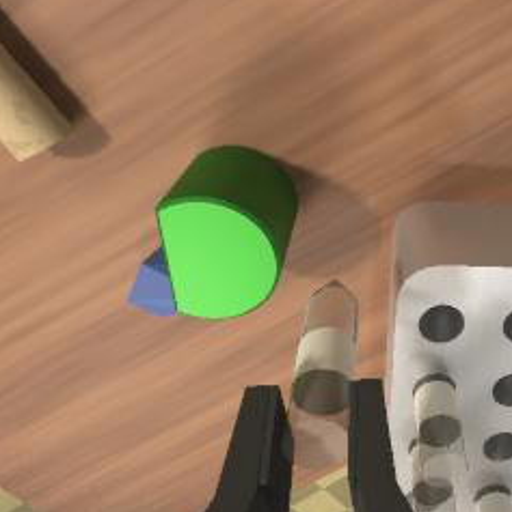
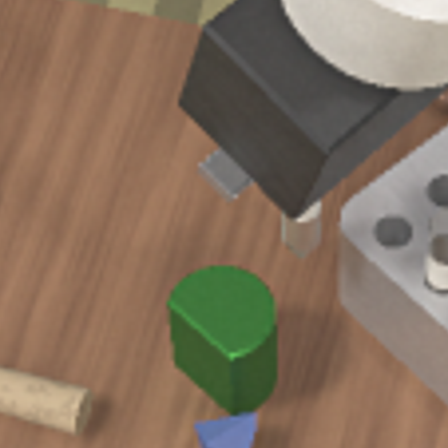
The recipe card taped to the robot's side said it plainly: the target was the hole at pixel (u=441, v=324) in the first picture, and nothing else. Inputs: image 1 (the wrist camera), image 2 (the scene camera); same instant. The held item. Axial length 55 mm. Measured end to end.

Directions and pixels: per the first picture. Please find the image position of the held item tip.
[335, 284]
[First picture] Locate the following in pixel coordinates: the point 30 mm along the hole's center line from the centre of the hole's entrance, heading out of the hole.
[454, 398]
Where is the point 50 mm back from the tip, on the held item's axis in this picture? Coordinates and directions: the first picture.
[319, 426]
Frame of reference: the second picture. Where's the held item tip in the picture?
[301, 254]
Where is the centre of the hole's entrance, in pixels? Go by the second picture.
[393, 231]
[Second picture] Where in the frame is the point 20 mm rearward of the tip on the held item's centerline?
[300, 219]
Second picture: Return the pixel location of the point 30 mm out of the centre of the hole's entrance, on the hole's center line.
[396, 176]
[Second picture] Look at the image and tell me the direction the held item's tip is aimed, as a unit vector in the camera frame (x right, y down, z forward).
[-0.03, 0.48, 0.88]
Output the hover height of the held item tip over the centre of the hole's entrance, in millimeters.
1.2 mm
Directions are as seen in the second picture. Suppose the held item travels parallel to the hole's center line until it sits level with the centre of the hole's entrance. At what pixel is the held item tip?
[301, 257]
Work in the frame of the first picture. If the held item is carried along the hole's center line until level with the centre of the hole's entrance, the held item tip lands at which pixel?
[335, 282]
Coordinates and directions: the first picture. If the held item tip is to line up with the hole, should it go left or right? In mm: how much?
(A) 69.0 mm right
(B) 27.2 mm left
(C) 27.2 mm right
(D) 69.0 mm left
C
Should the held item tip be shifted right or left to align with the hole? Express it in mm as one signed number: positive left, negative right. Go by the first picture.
-27.2
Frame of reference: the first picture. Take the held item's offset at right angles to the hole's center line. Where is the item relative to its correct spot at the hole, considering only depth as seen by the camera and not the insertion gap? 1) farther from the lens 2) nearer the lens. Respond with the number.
2
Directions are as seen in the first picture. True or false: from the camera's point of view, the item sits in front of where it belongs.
True
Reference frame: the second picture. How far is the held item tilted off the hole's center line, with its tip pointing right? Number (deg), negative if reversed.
0
